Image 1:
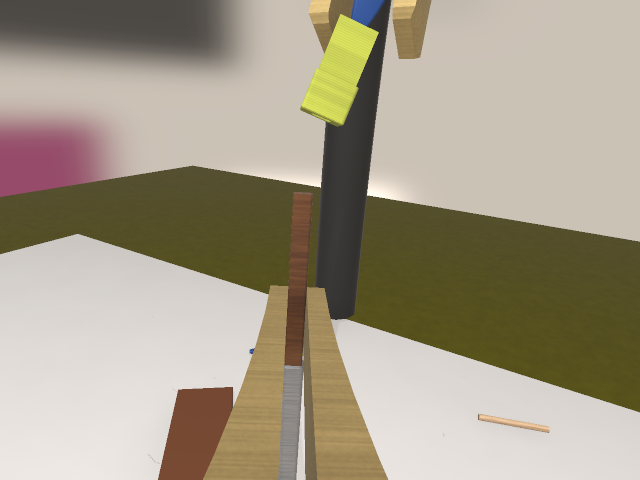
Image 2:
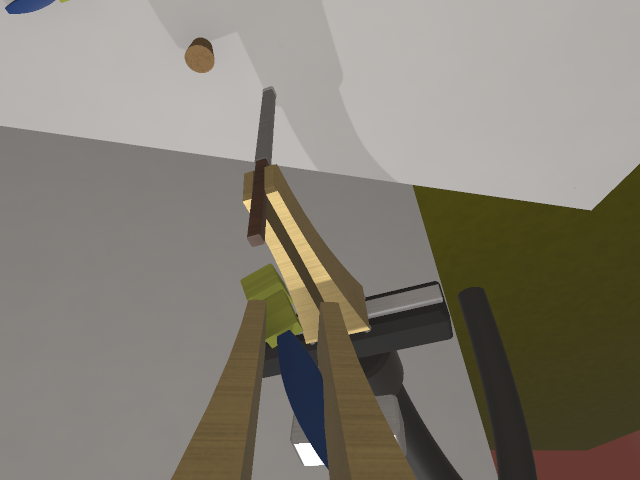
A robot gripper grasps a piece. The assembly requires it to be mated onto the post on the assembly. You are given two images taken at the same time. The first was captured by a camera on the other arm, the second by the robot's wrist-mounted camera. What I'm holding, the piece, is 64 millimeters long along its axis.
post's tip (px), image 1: (303, 193)
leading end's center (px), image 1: (320, 117)
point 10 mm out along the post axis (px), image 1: (305, 155)
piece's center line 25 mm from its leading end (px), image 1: (360, 21)
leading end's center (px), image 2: (262, 281)
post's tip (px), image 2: (255, 240)
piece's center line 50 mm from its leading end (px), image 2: (317, 414)
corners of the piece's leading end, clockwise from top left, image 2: (239, 279), (270, 262), (284, 283), (254, 300)
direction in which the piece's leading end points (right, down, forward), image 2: [-0.35, -0.57, 0.74]
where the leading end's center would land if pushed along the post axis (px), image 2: (265, 240)
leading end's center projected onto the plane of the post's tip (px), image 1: (315, 194)

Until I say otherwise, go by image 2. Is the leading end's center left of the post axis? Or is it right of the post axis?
right

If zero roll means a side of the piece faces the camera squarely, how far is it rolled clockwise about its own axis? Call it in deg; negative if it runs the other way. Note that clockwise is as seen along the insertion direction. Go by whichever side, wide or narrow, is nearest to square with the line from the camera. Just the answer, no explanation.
-9

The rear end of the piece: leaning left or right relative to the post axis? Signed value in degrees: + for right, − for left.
18

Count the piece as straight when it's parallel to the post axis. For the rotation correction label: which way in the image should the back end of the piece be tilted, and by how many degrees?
Left, 18°

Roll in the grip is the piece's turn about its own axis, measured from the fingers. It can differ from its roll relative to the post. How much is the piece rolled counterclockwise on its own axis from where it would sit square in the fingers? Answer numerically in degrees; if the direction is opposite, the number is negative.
25

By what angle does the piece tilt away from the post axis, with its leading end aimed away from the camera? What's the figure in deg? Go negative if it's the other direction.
8

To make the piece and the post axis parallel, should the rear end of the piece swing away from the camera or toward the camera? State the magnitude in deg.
away, 8°

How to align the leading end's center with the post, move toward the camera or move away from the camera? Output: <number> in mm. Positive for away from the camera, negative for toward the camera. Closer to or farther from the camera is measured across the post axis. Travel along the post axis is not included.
0.6

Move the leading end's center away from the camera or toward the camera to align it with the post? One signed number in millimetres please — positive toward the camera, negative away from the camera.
-0.6
